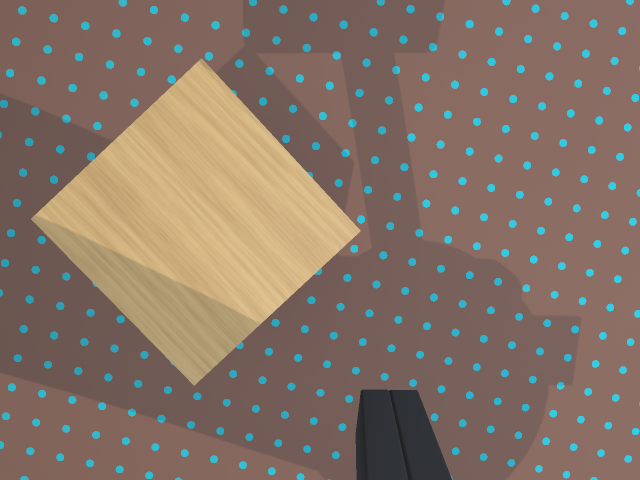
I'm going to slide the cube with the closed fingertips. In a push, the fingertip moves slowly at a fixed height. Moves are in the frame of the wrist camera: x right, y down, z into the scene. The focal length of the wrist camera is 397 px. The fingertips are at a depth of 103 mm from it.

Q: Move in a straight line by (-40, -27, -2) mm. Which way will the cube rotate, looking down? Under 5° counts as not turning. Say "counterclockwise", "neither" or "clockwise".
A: clockwise

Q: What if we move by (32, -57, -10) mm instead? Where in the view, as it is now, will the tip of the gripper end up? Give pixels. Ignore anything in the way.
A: (528, 182)
